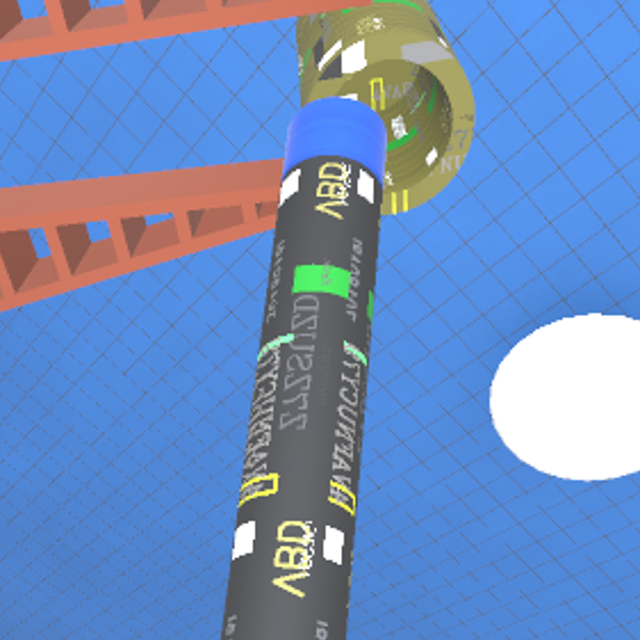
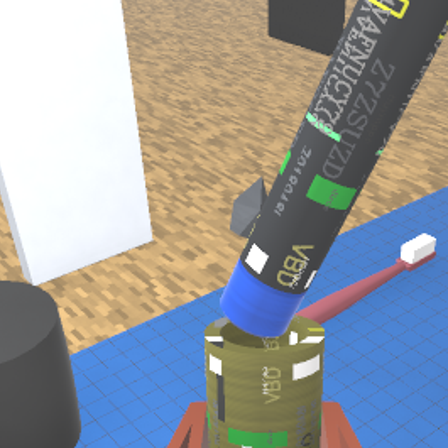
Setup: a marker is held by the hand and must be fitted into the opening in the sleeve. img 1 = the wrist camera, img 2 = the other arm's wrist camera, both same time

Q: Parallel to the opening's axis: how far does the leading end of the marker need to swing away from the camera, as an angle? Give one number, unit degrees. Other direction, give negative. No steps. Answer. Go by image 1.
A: 23
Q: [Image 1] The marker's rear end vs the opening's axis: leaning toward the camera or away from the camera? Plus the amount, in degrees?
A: away, 23 deg
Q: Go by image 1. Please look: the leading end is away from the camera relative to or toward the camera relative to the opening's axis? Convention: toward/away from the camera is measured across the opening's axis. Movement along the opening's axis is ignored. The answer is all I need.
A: toward
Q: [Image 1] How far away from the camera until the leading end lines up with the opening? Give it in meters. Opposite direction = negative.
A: 0.004
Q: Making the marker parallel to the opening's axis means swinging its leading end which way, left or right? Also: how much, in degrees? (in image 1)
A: left, 13 deg
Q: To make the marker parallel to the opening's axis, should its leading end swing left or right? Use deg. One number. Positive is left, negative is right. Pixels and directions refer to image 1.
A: 13
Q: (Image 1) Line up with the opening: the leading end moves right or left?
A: right
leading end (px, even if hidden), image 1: (337,134)
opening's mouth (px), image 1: (388,129)
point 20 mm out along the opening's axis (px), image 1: (400,175)
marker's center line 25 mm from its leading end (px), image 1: (324,258)
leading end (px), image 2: (251,317)
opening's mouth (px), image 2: (264,331)
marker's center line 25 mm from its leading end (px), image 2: (299,221)
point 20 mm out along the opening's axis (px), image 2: (264,249)
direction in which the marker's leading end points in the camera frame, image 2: [-0.41, 0.74, 0.54]
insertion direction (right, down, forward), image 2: [0.00, 0.90, 0.43]
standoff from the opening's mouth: 0.007 m
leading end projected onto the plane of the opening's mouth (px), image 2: (252,344)
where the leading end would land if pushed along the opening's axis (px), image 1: (335,120)
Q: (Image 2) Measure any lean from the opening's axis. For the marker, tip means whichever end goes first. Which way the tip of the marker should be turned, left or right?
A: It should be turned to the right.
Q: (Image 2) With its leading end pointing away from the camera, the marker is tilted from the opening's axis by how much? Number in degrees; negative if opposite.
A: 11
